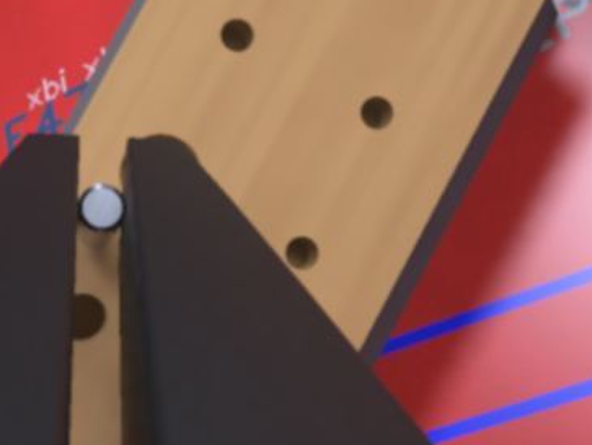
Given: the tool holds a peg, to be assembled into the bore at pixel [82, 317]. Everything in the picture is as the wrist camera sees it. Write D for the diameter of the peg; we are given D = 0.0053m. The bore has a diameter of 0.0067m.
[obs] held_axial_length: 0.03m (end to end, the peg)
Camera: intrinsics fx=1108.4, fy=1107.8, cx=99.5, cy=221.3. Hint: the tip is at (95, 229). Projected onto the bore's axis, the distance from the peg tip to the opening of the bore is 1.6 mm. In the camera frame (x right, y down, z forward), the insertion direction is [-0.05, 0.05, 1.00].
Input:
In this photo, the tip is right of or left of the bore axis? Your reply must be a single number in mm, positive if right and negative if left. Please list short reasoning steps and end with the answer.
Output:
Tip at (95, 229), bore at (82, 317)
Gap along the axis ≈ 1.6 mm
Pushed straight in, it lands at (95, 229)
Its miss has a component of 12.2 px right
Scale that way ≈ 7.4 px/mm
Offset = 12.2 / 7.4 = 1.6 mm
Answer: 1.6

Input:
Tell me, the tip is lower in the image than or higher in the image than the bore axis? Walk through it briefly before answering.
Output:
Tip at (95, 229), bore at (82, 317)
Gap along the axis ≈ 1.6 mm
Pushed straight in, it lands at (95, 229)
Its miss has a component of 88.2 px up in the image
Scale that way ≈ 7.41 px/mm
Offset = 88.2 / 7.41 = 11.9 mm
Answer: Higher

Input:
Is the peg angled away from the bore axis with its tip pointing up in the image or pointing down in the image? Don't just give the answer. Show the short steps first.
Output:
Tip at (95, 229)
20 mm back along its center line: (99, 215)
If it were straight, that would be at (103, 222)
The difference has a component of 6.6 px up in the image
At about 8.62 px/mm, that's 6.6 / 8.62 = 0.8 mm
Its back end leans asin(0.8 / 20) = 2° that way, so its tip points down in the image
Answer: Down
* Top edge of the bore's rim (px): (82, 293)
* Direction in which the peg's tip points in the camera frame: [-0.03, 0.08, 1.00]
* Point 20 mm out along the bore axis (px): (89, 324)
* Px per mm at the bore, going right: 7.4
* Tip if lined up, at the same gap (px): (83, 318)
